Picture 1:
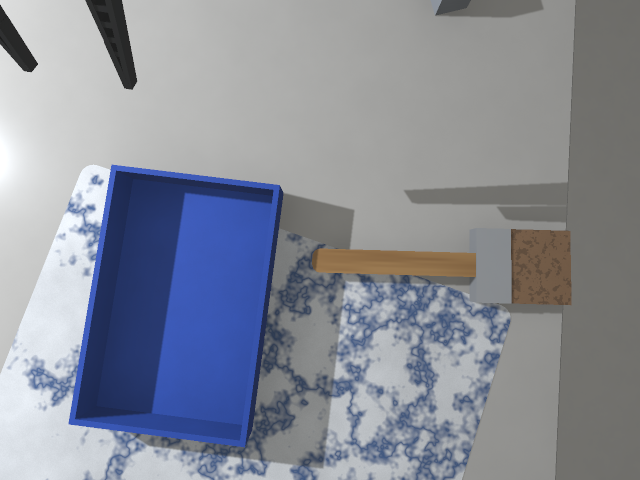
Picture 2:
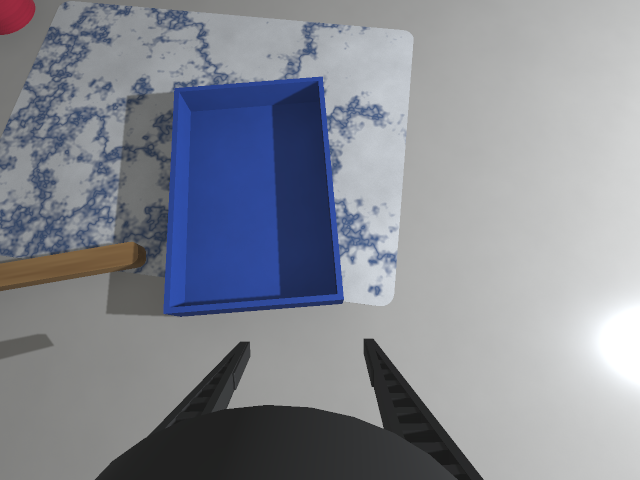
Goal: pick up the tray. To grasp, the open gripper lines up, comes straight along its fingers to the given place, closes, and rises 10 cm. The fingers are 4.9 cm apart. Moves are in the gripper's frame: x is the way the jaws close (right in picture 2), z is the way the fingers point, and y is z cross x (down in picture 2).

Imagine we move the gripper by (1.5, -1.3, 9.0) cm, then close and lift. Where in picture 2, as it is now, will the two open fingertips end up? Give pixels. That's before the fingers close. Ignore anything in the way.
(298, 270) and (370, 268)

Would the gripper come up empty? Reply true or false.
true
